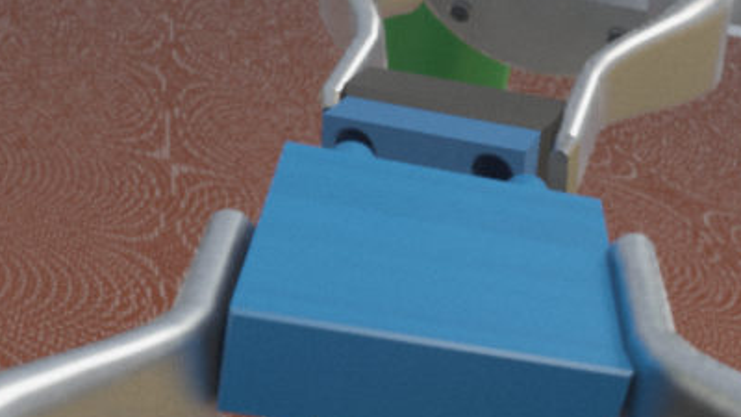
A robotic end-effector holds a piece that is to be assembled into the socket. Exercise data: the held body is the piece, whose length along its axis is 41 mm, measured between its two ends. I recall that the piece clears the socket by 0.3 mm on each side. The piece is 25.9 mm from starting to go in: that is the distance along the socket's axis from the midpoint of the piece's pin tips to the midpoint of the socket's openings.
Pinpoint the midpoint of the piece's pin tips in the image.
[439, 176]

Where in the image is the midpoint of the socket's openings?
[420, 163]

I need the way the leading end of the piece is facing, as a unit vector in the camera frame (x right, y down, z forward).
[-0.06, -0.48, 0.88]

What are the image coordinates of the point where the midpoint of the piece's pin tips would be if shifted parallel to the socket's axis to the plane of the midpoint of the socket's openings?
[494, 116]

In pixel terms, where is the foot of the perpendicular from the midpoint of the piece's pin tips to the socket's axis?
[354, 230]

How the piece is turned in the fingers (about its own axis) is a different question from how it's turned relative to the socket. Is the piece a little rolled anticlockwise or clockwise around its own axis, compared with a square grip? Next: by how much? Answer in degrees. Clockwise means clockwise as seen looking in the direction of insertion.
clockwise, 7.8 degrees

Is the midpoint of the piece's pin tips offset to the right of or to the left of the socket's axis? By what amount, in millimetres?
right, 11.7 mm

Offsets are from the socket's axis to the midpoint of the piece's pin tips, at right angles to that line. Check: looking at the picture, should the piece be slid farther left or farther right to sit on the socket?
Farther left

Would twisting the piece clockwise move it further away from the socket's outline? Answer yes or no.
Yes

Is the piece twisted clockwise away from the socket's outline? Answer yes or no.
Yes

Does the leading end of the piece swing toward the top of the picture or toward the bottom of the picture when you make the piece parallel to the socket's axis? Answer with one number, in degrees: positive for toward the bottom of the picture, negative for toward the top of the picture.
8.6

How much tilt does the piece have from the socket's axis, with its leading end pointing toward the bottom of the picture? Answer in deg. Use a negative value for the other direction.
-8.6

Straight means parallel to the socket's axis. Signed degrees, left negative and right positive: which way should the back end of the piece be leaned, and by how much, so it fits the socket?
-15.7°

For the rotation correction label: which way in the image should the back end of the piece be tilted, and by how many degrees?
Left, 15.7°

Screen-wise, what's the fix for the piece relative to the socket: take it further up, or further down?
Take it further down on the screen.

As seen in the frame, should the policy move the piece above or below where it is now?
Below
